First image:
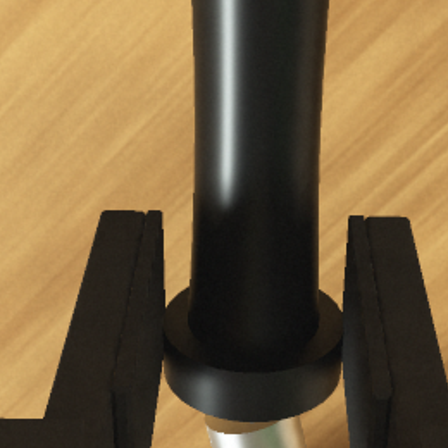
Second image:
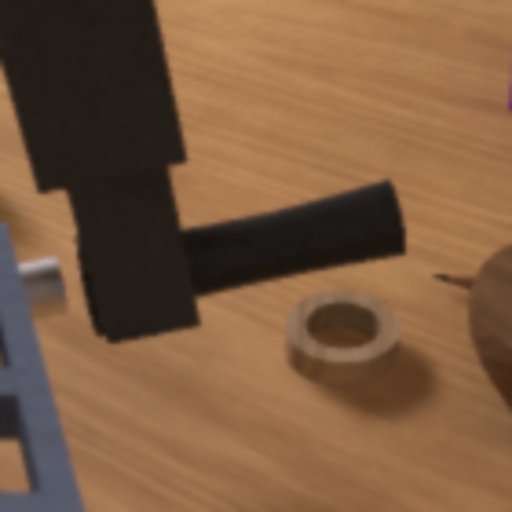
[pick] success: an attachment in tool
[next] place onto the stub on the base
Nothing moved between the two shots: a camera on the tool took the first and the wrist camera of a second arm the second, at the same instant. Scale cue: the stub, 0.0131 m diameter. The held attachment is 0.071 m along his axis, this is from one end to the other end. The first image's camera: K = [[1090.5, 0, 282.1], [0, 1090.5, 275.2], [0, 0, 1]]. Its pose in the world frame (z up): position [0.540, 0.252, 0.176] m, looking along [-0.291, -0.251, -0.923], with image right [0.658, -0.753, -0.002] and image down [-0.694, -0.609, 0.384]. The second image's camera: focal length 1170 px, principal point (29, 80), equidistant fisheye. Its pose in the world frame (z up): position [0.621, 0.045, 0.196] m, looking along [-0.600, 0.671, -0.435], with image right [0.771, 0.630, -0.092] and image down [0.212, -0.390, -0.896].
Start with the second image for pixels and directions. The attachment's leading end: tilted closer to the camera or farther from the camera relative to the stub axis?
Farther
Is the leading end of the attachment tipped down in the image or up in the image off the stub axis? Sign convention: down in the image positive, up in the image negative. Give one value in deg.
-1
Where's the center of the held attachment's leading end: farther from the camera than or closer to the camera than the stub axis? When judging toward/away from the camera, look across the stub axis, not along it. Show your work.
The second image: leading end at (87, 285), stub at (59, 285)
The first image: leading end at (252, 368), stub at (249, 408)
Let g be the gap along the axis, d the offset away from the second image's camera, and s the offset downward in the second image
s ≈ 1.4 mm
In the second image it looks 6.0 mm out along the axis: 0.99 g - 0.17 d = 6.0
In the first image it looks 1.8 mm across the axis (right is positive): -0.7 d + 0.71 s = 1.8
Solving: g = 5.9 mm, d = -1.2 mm
Answer: Closer
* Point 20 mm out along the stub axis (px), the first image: (216, 280)
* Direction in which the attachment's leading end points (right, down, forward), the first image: [-0.03, 0.86, 0.52]
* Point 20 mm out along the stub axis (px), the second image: (144, 265)
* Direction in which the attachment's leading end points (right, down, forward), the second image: [-0.97, 0.21, 0.10]
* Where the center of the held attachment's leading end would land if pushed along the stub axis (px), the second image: (61, 290)
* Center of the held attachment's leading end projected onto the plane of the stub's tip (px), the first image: (261, 405)
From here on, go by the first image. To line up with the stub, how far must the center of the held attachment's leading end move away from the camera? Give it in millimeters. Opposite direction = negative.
-0.2
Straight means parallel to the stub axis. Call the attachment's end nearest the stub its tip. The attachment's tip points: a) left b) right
a
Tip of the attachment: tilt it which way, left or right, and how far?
12° to the right
